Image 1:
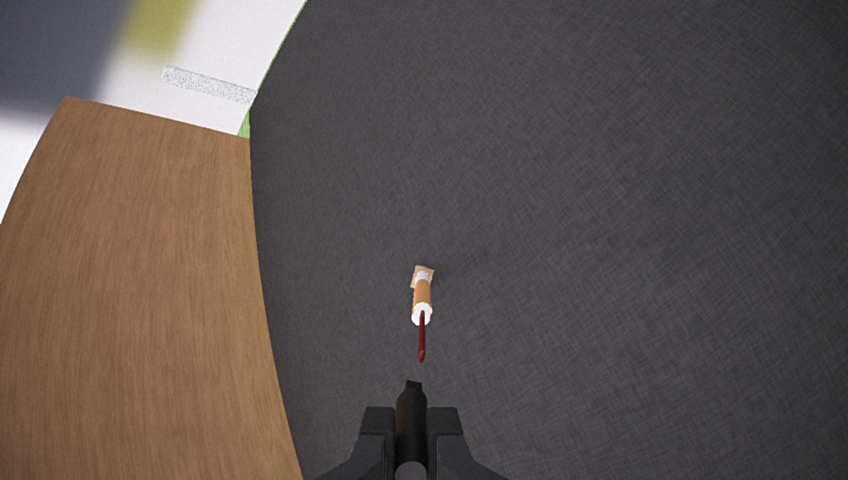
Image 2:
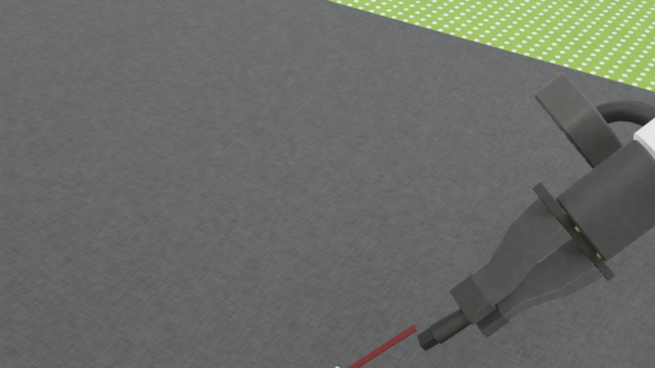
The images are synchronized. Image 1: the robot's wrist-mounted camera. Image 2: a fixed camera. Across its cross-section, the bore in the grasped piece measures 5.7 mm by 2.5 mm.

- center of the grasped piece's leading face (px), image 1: (411, 391)
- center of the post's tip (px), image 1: (421, 357)
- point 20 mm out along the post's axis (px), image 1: (421, 379)
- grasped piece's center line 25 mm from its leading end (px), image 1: (411, 425)
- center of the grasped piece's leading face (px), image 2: (421, 343)
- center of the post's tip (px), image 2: (416, 326)
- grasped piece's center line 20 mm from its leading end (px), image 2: (448, 326)
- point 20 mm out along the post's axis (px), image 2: (442, 309)
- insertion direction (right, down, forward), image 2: [-0.79, 0.56, 0.26]
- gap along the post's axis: 0 mm
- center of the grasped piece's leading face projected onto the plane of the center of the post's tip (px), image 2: (421, 343)
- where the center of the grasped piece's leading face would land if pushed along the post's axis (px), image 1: (411, 390)

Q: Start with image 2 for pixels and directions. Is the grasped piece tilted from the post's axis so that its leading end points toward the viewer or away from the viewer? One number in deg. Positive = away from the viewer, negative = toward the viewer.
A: -1

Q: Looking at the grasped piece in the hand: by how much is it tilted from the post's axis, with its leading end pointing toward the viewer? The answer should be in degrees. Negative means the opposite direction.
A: 1

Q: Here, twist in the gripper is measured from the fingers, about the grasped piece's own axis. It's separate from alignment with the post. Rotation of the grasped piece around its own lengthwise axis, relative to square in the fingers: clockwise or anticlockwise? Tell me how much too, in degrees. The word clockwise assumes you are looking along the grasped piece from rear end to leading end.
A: 12° clockwise

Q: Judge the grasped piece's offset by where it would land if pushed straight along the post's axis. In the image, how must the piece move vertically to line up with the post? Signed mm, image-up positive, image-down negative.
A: +10 mm

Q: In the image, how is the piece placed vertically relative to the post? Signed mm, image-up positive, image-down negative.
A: -10 mm

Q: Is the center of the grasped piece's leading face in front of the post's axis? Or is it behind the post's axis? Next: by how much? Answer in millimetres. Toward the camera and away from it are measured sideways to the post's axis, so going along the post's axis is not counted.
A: 12 mm in front

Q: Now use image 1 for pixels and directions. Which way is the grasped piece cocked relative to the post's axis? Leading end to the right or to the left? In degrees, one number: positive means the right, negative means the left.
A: -1
